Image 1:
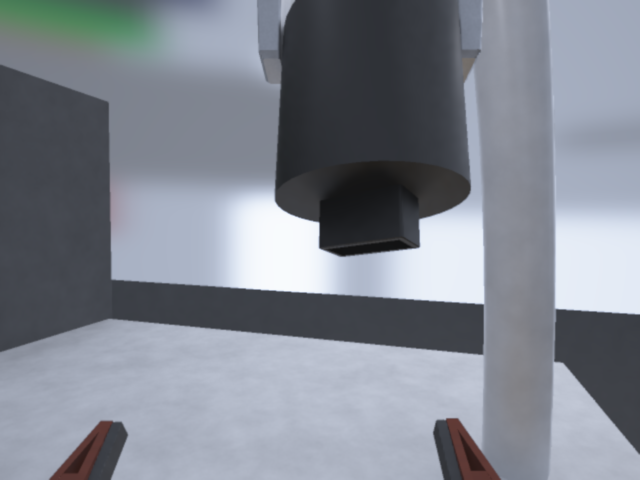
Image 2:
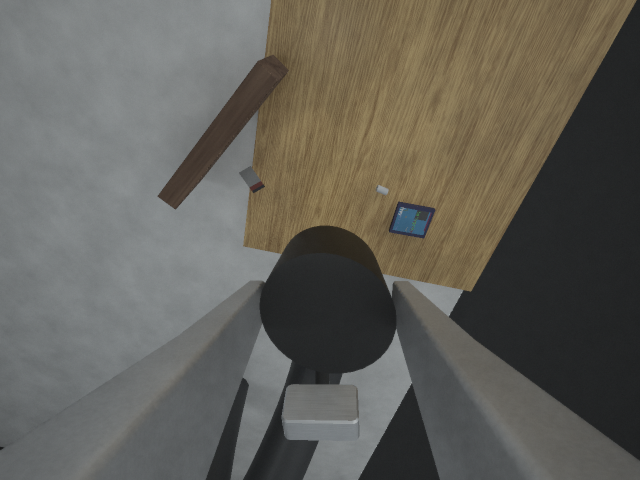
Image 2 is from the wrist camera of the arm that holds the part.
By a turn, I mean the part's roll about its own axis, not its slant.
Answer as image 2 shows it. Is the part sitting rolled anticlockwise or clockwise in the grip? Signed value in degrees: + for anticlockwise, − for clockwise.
-31

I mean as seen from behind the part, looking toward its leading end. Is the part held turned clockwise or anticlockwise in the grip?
Clockwise

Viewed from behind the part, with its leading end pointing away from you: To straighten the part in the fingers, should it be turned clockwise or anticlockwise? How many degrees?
Anticlockwise, 31°

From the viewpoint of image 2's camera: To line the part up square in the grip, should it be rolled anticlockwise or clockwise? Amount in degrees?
Anticlockwise, 31°
